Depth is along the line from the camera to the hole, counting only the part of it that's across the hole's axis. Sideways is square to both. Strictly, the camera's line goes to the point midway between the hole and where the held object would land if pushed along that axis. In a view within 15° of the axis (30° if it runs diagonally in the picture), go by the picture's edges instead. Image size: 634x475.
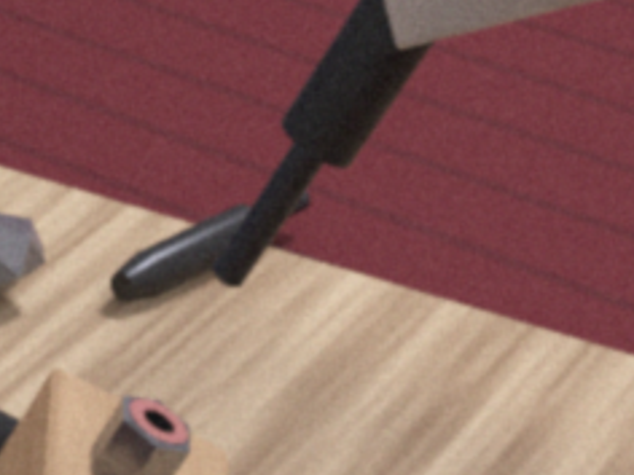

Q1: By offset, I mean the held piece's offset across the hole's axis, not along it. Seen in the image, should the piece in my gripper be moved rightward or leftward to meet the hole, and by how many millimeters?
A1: Rightward, 2.7 mm
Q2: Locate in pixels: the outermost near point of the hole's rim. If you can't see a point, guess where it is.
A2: (154, 428)
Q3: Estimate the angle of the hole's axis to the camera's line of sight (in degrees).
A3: 64
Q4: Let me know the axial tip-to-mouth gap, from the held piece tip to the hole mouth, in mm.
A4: 18.3
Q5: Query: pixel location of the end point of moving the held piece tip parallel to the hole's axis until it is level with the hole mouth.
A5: (140, 407)
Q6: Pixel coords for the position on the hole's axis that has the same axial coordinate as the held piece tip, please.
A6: (244, 294)
